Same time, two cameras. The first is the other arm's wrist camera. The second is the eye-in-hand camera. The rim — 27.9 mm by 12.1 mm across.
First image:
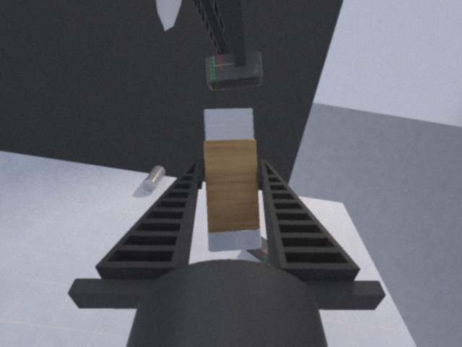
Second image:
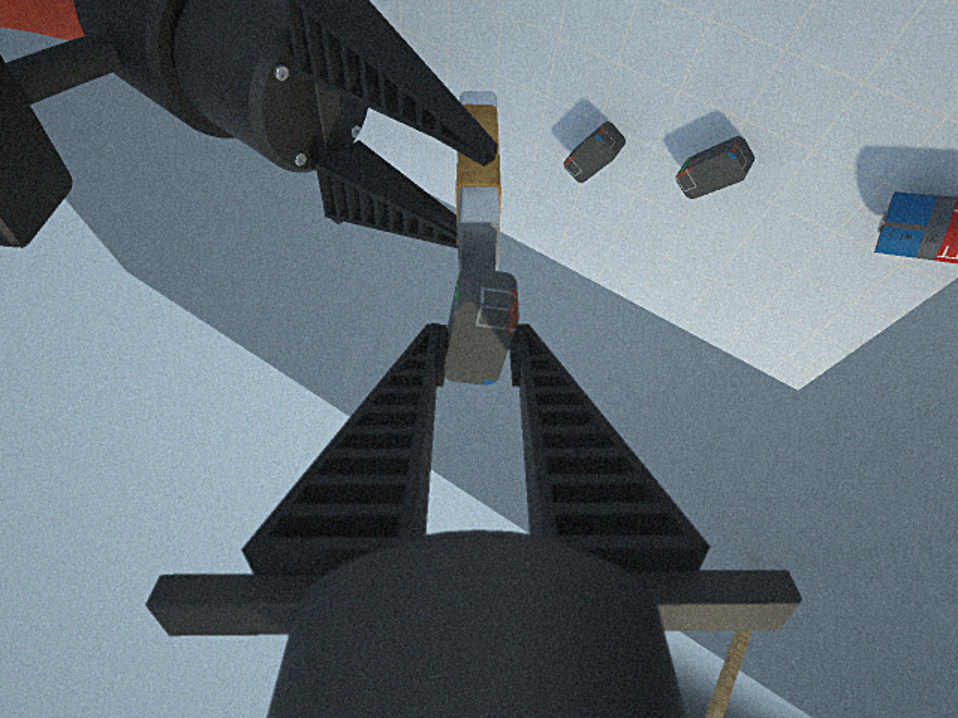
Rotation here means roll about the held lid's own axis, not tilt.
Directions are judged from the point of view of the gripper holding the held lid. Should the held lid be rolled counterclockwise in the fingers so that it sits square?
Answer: yes

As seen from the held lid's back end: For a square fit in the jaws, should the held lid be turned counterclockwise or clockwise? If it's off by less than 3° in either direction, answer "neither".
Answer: counterclockwise

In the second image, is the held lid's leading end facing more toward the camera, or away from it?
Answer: away

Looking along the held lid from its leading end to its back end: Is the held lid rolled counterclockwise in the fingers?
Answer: yes
